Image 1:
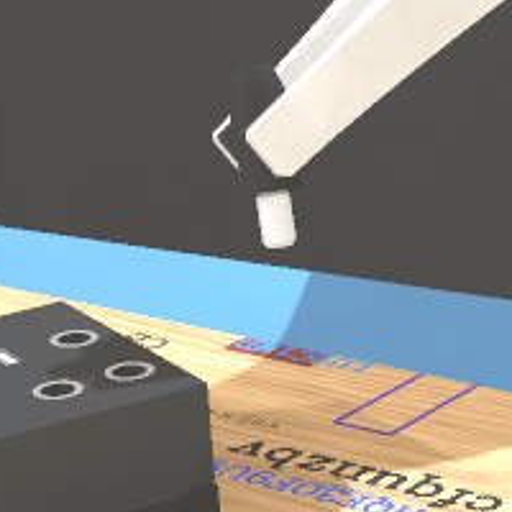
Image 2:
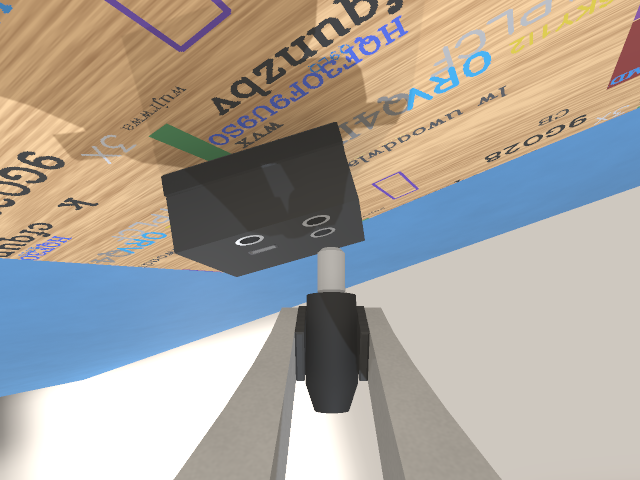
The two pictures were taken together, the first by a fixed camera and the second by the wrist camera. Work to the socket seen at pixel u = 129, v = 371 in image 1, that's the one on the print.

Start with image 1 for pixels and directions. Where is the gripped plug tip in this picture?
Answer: (280, 246)
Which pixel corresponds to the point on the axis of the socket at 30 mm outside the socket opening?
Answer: (119, 254)
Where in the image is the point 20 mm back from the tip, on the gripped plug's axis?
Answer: (267, 166)
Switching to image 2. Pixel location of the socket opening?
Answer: (316, 220)
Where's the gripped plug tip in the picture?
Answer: (331, 249)
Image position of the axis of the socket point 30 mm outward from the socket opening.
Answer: (334, 288)
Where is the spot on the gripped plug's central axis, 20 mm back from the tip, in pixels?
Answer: (331, 316)
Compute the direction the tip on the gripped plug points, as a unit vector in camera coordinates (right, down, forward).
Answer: [0.00, -0.96, 0.27]
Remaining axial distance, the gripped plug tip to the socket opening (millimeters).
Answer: 24.1 mm
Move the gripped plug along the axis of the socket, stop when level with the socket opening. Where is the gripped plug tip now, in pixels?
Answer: (312, 178)
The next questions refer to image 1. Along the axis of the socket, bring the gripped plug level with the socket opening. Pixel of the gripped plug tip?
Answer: (286, 338)
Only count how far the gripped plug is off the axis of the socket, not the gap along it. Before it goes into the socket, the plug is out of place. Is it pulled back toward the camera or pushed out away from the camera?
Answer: Pushed out
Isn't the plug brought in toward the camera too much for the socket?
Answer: No
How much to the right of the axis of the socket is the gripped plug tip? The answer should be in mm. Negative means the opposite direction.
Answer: 39.3
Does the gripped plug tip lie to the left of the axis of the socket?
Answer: no
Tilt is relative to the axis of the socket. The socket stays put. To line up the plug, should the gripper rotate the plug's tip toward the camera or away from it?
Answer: Rotate the tip 13.7° away from the camera.
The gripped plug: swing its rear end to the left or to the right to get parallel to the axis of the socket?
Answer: right
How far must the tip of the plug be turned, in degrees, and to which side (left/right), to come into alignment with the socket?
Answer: 4.6 degrees, left
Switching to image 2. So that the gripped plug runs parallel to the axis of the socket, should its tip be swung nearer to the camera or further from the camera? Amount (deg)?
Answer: 1.2° nearer
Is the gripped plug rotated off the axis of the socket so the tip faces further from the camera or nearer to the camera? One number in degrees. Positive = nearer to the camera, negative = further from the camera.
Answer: -1.2
